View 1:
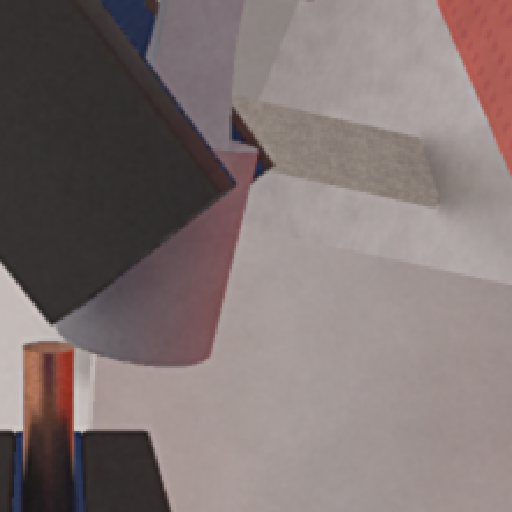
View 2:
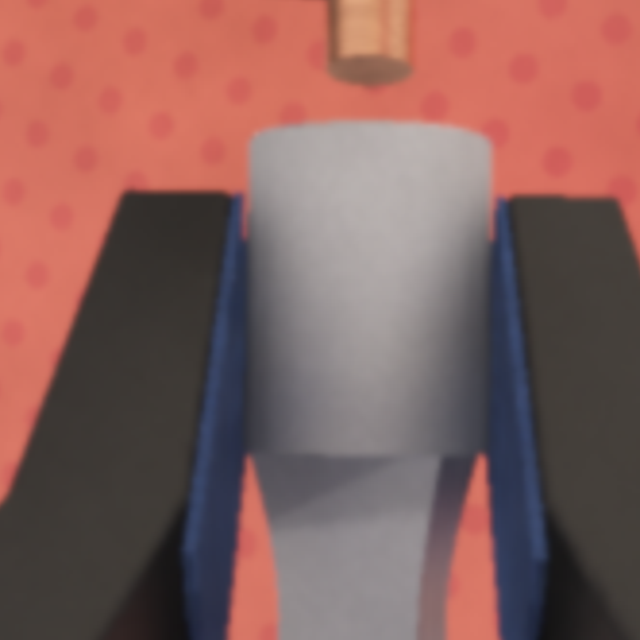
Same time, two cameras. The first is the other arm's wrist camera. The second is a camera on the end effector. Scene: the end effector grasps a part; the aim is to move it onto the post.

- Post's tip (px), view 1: (48, 346)
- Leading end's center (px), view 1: (132, 340)
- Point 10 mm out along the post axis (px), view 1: (48, 248)
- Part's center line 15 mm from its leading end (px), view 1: (162, 186)
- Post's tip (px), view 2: (369, 70)
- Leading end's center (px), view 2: (370, 140)
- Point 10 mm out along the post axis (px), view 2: (367, 233)
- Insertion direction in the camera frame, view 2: [0.02, -0.95, 0.30]
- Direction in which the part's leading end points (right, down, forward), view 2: [0.02, -0.99, 0.14]
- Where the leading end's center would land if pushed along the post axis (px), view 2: (370, 119)
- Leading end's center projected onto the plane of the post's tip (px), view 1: (131, 354)

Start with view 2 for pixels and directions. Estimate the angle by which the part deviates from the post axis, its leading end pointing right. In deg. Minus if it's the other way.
0

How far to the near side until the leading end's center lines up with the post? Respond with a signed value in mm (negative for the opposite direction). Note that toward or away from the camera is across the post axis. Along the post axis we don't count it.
8.7

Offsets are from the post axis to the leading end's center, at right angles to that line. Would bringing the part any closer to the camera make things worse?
No

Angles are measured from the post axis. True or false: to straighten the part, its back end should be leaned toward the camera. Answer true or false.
true

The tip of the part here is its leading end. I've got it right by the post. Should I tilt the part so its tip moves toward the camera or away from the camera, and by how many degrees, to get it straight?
Tip away from the camera, 10°

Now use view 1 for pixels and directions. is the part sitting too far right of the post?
yes

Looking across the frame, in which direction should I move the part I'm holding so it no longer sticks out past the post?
To the left.
